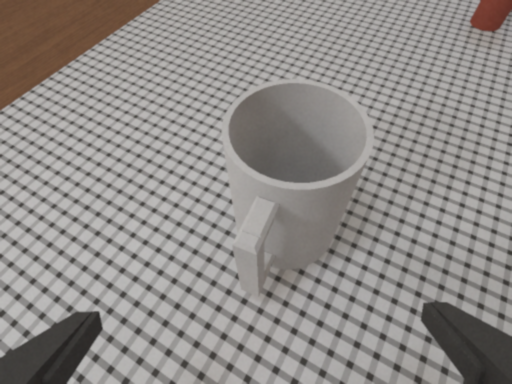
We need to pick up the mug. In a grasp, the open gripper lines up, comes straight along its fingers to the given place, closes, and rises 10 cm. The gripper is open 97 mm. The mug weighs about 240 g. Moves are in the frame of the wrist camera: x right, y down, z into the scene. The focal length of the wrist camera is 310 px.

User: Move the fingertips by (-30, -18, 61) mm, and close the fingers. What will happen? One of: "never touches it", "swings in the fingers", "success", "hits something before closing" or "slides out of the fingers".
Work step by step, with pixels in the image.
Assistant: Open fingertips: (102, 232) and (296, 227)
Their height above the table: 78 mm
Way in: clear.
The fingers overlap it by 21 mm from their tips.
Width at the pads: 17 mm
Once gripped, the pads press on it head-on.
Weight: about 240 g
Center of mass: (285, 197)
The pads can hold that.
Answer: success

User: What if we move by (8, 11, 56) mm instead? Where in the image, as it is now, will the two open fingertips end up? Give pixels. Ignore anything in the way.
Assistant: (175, 295) and (375, 289)

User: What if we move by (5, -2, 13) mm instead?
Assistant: (134, 298) and (415, 291)
